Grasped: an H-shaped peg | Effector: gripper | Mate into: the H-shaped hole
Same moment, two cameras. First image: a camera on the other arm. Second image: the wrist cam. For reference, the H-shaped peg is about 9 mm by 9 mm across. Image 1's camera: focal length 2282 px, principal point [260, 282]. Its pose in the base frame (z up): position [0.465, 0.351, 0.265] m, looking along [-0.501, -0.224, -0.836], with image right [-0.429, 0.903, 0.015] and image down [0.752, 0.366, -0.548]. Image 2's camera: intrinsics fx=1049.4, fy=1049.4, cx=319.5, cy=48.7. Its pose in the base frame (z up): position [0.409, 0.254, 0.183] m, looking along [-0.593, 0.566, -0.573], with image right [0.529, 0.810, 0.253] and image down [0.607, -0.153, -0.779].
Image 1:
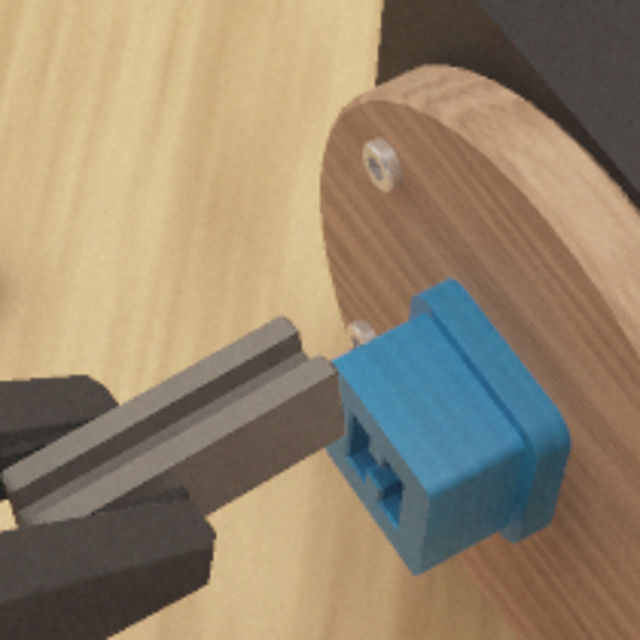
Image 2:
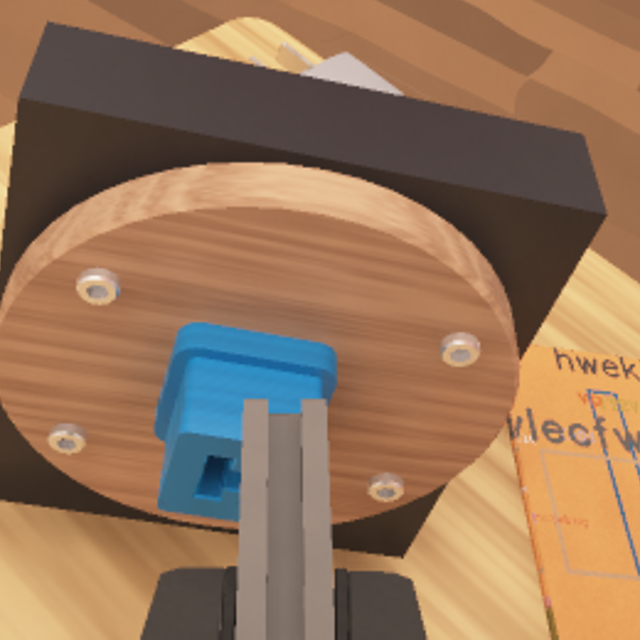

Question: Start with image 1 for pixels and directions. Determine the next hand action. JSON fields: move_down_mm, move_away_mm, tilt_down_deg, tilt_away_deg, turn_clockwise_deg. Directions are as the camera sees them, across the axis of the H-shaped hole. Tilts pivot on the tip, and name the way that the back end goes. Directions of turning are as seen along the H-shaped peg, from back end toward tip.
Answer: {"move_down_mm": 11.0, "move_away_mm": 24.6, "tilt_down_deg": -2, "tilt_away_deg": 0, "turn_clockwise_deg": 13}
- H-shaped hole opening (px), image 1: [373, 470]
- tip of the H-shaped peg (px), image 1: [317, 373]
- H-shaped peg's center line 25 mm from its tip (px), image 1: [86, 505]
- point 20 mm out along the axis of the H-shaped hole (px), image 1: [207, 558]
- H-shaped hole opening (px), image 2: [237, 482]
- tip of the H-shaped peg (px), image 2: [284, 420]
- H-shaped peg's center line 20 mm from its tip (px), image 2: [284, 604]
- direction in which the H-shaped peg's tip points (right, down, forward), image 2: [-0.03, -0.61, 0.79]
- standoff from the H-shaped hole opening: 8.2 mm
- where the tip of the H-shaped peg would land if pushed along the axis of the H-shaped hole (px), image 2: [286, 359]
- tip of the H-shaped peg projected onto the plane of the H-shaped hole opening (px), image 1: [391, 335]

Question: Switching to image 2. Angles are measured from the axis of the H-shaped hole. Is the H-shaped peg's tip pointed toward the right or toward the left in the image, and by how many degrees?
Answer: Toward the left, 2°

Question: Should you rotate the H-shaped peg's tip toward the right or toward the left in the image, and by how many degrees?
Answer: Toward the right, 2°

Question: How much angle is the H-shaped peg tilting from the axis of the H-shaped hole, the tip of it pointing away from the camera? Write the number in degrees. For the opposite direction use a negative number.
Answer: -1
